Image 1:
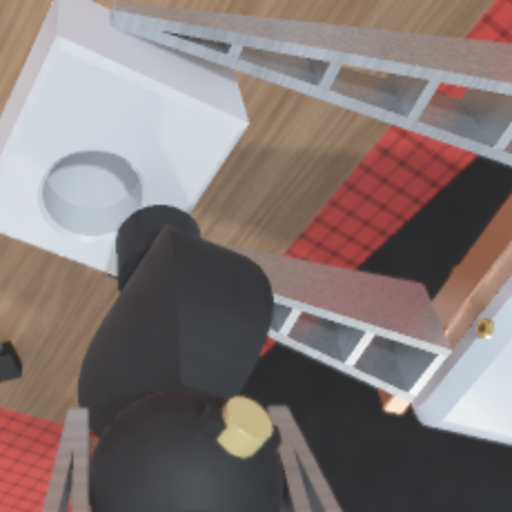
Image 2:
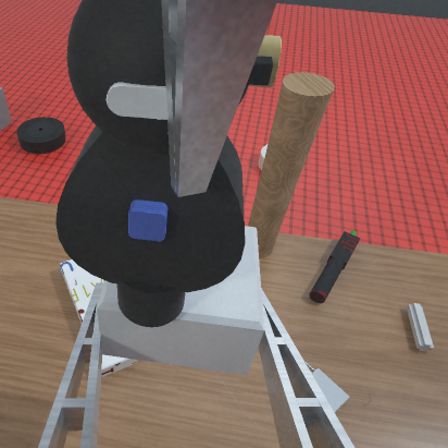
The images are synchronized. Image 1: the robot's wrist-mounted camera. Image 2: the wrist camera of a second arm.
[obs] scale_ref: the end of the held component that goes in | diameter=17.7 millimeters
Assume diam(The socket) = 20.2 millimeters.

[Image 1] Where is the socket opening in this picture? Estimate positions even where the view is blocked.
x=92, y=198
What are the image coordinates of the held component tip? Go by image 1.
x=158, y=238
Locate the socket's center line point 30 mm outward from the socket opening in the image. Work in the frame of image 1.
x=93, y=295
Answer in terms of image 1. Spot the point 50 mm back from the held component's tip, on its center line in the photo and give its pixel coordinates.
x=177, y=421
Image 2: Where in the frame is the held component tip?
x=150, y=300
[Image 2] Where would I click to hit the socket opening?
x=167, y=258
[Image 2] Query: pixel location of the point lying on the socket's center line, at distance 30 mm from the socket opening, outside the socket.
x=174, y=174
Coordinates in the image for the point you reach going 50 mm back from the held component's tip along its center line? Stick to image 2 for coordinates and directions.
x=157, y=131
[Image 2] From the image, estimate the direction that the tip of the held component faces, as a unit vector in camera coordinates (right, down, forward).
[-0.01, 0.72, 0.69]
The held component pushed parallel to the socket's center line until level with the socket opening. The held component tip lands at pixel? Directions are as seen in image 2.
x=150, y=301
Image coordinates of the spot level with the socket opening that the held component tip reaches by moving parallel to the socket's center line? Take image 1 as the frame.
x=158, y=237
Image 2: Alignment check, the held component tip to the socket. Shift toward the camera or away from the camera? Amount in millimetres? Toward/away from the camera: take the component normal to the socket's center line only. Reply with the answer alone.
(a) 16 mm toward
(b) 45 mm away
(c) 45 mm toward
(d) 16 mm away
d
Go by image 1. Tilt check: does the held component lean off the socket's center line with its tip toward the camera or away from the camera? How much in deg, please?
0°
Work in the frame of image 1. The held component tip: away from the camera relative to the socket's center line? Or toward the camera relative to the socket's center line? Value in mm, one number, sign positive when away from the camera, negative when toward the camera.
11
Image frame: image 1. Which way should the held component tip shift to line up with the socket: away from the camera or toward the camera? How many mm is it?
Toward, 11 mm
